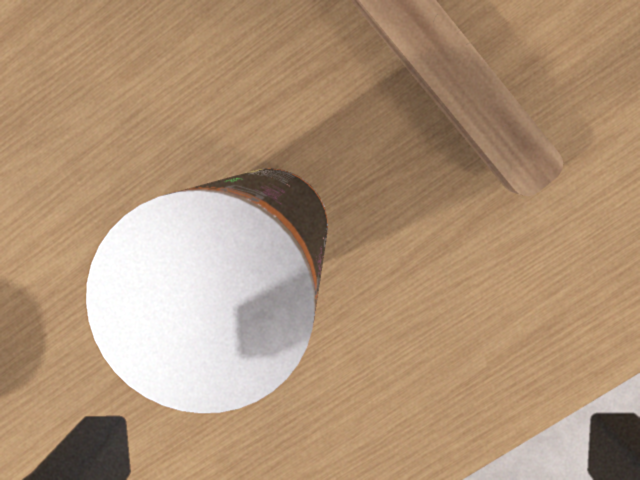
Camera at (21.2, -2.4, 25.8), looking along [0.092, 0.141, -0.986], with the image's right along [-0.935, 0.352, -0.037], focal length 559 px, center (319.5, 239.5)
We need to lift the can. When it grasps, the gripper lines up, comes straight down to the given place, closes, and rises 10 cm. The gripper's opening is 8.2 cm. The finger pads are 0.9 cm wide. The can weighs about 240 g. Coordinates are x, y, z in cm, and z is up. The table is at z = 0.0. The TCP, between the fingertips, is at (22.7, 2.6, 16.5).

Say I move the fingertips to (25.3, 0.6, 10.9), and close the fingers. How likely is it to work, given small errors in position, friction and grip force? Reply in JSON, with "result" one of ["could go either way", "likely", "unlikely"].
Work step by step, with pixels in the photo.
Open fingertips: (90, 304) and (385, 300)
Their height above the table: 10.9 cm
Way in: clear.
The fingers overlap it by 2.5 cm from their tips.
Width at the pads: 5.2 cm
Once gripped, the pads press on it about 5° from head-on.
Weight: about 240 g
Center of mass: (247, 251), 0.6 cm horizontally from the middle of where it's gripped
The pads can hold that.
Answer: {"result": "likely"}
